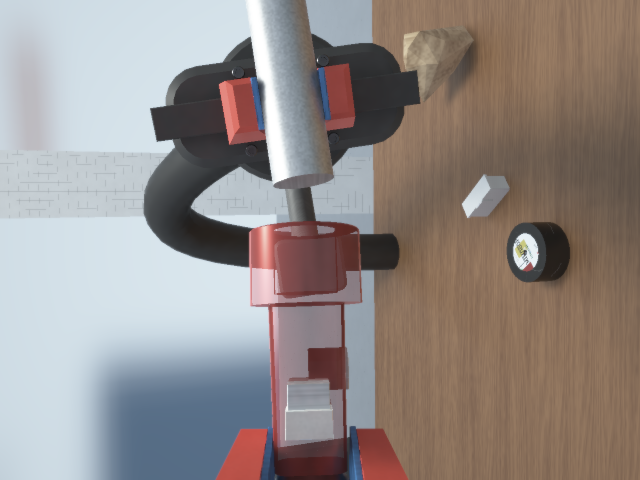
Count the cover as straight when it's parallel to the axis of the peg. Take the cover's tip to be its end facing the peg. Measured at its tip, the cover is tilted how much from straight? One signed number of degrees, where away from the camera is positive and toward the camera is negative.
+3°

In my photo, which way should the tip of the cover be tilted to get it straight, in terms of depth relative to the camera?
Toward the camera

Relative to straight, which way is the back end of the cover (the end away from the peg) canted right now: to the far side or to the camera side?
Camera side

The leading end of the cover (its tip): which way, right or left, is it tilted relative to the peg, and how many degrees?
Right, 7°

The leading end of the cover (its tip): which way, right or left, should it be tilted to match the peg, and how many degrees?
Left, 7°

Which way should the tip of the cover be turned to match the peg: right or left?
Left

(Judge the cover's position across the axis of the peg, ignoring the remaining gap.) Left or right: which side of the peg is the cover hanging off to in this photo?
left

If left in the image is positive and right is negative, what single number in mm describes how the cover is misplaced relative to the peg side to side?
+1.5 mm

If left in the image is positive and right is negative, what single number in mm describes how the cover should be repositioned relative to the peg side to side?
-1.5 mm
